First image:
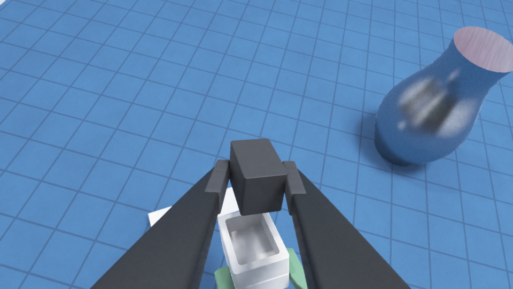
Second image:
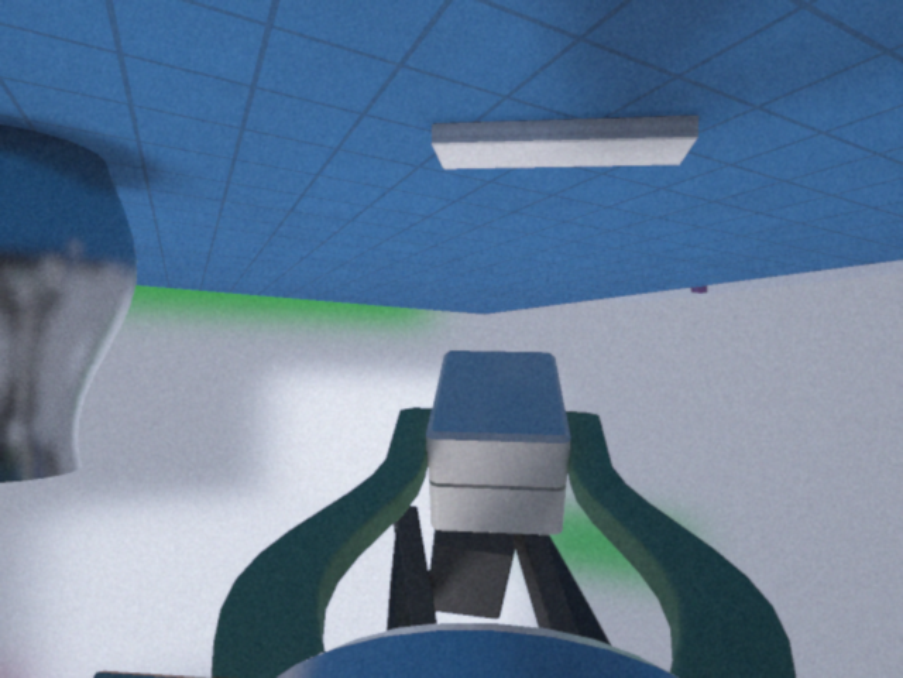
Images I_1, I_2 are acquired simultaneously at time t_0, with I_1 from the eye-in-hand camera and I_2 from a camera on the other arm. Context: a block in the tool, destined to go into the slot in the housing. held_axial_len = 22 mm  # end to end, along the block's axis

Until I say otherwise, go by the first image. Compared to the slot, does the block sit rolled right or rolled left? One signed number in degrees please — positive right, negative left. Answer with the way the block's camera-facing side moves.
-2

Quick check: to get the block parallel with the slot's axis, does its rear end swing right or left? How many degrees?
left, 9°

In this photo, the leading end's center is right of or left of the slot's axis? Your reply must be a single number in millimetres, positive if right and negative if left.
+3.4

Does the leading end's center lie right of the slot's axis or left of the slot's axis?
right

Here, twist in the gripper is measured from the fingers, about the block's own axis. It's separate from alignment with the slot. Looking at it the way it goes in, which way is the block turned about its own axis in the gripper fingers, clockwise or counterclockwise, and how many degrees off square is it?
16° counterclockwise

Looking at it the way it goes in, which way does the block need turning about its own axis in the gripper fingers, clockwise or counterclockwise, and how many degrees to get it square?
16° clockwise

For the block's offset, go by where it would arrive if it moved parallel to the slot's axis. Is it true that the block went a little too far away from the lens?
Yes

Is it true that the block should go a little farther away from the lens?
No

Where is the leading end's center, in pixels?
x=253, y=192

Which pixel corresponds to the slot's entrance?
x=250, y=235

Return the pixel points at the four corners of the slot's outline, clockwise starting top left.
x=224, y=219, x=260, y=210, x=280, y=253, x=238, y=265

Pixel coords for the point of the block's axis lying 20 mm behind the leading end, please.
x=257, y=159

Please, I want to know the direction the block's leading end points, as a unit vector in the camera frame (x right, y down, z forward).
[-0.10, 0.84, 0.54]

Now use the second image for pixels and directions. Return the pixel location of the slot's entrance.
x=497, y=474

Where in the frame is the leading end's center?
x=475, y=509

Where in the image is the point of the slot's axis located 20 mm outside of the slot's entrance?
x=495, y=538

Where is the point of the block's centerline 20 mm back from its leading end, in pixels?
x=465, y=565

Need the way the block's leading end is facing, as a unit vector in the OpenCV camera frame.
[0.13, -0.91, -0.39]

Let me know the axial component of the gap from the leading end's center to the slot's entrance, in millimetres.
19.3 mm

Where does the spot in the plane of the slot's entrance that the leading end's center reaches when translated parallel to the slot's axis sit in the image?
x=475, y=450

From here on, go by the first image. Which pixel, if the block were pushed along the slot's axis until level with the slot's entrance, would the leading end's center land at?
x=255, y=219

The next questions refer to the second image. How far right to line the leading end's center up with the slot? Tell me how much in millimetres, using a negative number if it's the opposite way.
+5.3

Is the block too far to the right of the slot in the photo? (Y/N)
N

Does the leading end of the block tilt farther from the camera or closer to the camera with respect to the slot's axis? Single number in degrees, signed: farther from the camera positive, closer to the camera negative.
+2
